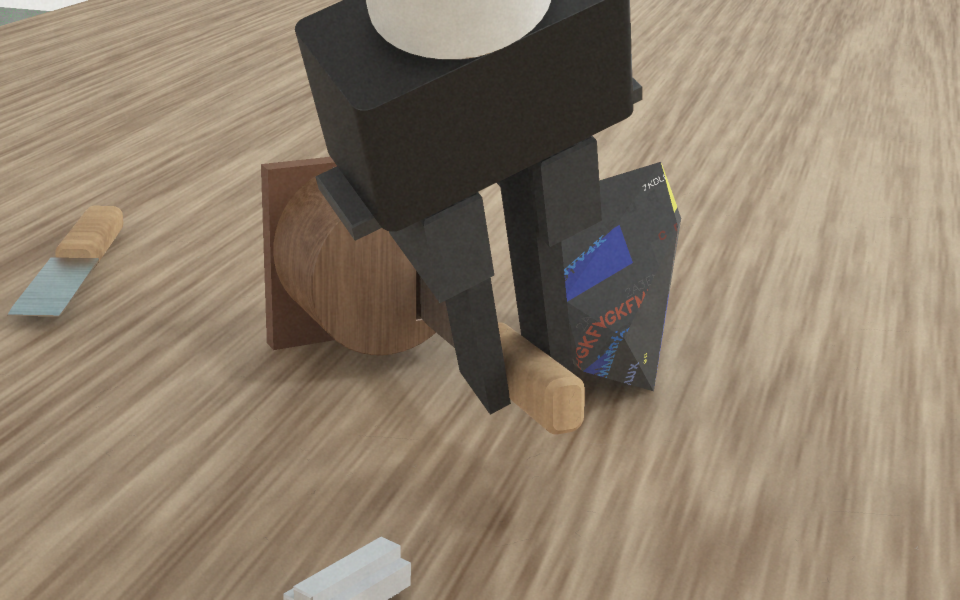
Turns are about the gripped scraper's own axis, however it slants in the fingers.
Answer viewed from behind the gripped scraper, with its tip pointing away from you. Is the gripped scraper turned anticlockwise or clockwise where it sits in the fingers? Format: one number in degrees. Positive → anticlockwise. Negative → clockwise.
-20

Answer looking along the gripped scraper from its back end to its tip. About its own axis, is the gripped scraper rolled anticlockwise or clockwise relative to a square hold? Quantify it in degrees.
20° clockwise

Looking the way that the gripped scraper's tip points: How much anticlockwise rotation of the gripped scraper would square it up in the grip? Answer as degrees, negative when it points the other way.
20

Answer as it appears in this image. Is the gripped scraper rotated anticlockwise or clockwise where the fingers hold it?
Clockwise
